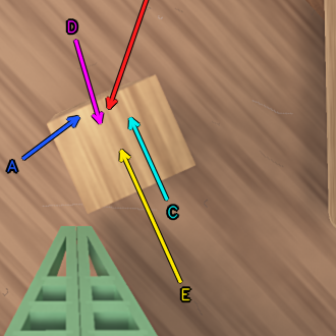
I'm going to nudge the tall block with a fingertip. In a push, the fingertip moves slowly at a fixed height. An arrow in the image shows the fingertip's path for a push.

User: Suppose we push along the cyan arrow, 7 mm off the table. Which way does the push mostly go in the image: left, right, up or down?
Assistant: up

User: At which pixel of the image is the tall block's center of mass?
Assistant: [106, 132]

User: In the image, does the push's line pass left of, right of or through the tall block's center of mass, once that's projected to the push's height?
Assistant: Right of it

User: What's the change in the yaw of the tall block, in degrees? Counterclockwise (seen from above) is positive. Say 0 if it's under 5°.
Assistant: 21
